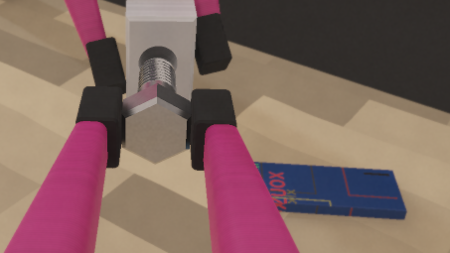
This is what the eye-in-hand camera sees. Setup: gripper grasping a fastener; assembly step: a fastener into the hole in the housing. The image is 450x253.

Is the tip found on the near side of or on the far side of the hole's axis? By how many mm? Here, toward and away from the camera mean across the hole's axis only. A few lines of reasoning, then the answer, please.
Tip at [157, 73], hole at [158, 63]
Gap along the axis ≈ 10.7 mm
Pushed straight in, it lands at [156, 55]
Its miss has a component of 8.2 px to the near side
Scale that way ≈ 3.14 px/mm
Offset = 8.2 / 3.14 = 2.6 mm
Answer: 2.6 mm to the near side
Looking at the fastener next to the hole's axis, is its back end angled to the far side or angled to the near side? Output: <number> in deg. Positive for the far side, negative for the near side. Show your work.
If it were straight, the fastener would be seen about 29° from end-on
It's seen about 26° from end-on
Its back end leans 29 - 26 = 3° to the near side, so its tip points to the far side
Answer: -3
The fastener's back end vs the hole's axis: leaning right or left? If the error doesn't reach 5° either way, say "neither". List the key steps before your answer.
Tip at [157, 73]
30 mm back along its center line: [156, 132]
If it were straight, that would be at [160, 137]
The difference has a component of 4.3 px left
At about 4.42 px/mm, that's 4.3 / 4.42 = 1.0 mm
Its back end leans asin(1.0 / 30) = 2° that way, so its tip points right
Answer: neither
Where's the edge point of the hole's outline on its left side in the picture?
[138, 64]
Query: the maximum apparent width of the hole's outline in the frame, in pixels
39
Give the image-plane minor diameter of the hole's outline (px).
34
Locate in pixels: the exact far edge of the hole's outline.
[158, 80]
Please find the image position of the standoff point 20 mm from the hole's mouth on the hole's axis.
[160, 100]
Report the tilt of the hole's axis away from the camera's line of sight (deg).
28
